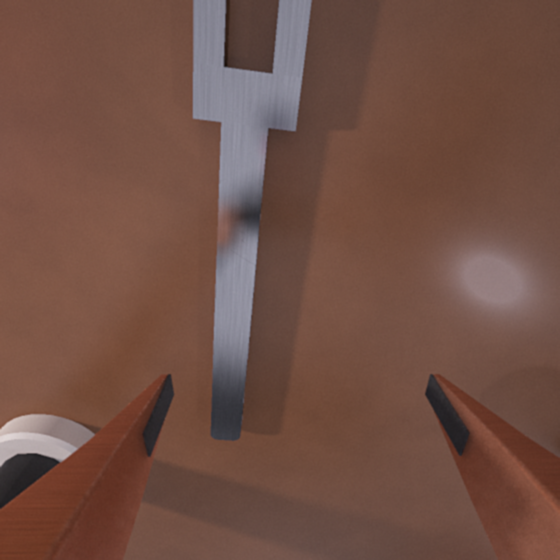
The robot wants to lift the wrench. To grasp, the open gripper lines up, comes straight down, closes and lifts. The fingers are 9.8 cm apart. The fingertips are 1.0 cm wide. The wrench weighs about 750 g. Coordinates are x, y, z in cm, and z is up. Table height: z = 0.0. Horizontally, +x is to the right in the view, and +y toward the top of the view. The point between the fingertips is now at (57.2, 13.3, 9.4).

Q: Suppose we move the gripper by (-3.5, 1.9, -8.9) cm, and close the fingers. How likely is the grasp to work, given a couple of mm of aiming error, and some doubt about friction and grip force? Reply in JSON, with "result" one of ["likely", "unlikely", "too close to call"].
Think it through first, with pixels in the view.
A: Open fingertips: (151, 255) and (313, 256)
Their height above the table: 0.5 cm
Way in: clear.
The fingers overlap it by 0.8 cm from their tips.
Width at the pads: 2.3 cm
Once gripped, the pads press on it about 5° from head-on.
Weight: about 750 g
Center of mass: (237, 256), 0.0 cm horizontally from the middle of where it's gripped
The pads can hold that.
Answer: {"result": "likely"}
